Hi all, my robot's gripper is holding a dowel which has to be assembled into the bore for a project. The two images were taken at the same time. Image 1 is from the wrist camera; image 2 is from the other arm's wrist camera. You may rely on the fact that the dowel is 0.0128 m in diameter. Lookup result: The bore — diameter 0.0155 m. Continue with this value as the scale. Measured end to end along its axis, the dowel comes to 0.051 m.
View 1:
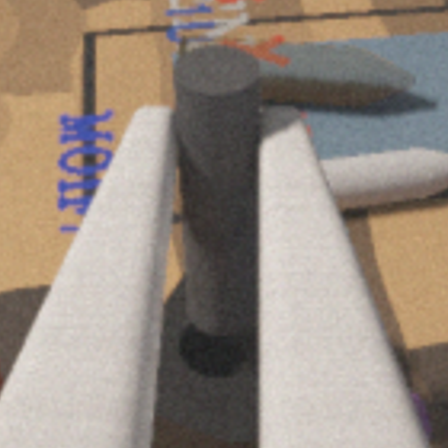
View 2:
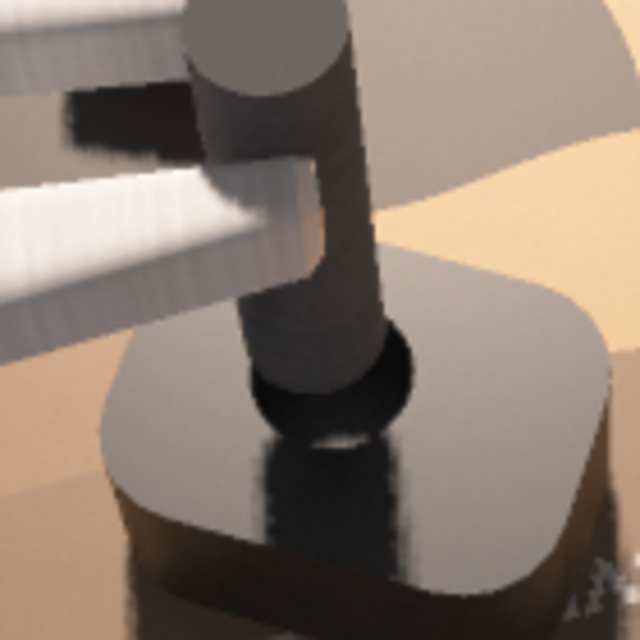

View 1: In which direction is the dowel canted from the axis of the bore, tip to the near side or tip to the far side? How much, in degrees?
0°
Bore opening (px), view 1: (219, 345)
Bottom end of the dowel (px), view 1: (223, 308)
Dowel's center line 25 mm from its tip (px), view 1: (220, 203)
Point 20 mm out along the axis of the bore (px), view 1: (216, 270)
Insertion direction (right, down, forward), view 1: [0.01, 0.80, 0.60]
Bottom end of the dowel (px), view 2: (314, 329)
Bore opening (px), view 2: (331, 373)
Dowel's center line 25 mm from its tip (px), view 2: (292, 193)
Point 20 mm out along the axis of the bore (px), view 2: (315, 272)
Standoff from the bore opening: 11.2 mm
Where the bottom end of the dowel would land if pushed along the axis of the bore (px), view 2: (323, 384)
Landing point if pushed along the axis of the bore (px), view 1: (225, 348)
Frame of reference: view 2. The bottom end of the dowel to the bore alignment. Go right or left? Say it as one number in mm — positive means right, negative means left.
+0.9
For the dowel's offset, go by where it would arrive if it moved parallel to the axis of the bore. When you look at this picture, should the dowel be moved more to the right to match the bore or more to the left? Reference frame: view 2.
right
